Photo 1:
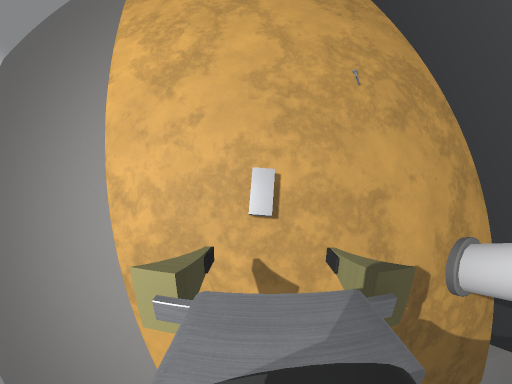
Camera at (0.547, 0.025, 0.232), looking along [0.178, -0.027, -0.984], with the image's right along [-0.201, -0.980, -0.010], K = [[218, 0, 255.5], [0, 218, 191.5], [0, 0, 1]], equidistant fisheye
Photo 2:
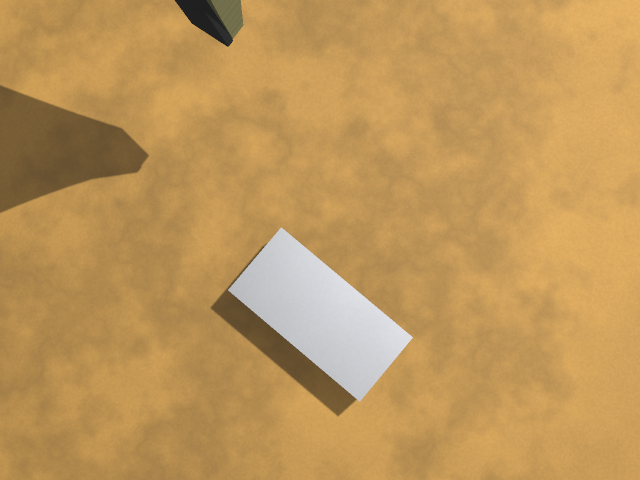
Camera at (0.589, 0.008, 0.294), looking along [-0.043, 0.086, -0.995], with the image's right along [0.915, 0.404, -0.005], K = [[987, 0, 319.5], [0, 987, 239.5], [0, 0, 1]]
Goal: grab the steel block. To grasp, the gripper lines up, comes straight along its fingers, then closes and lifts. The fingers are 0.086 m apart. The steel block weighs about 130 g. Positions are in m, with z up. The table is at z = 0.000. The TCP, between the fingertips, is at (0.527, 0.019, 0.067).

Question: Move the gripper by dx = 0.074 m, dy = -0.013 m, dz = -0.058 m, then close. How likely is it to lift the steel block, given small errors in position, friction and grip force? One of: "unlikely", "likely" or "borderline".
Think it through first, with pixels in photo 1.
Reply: Open fingertips: (224, 176) and (305, 177)
Their height above the table: 0.010 m
Way in: clear.
The fingers overlap it by 0.007 m from their tips.
Width at the pads: 0.023 m
Once gripped, the pads press on it head-on.
Weight: about 130 g
Center of mass: (261, 192)
The pads can hold that.
Answer: likely
